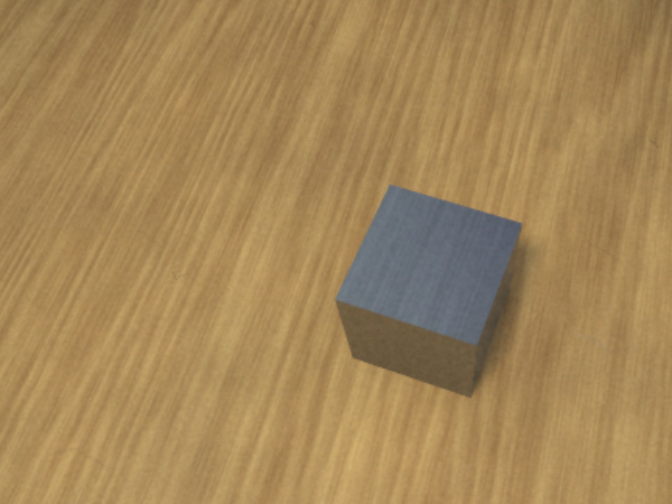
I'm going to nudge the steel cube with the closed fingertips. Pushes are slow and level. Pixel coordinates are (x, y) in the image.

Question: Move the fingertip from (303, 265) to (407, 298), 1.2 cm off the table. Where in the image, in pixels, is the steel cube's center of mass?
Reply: (431, 295)

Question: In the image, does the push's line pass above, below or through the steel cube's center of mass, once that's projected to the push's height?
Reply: Through it

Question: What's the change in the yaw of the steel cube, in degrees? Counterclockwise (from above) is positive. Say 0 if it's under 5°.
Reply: 0
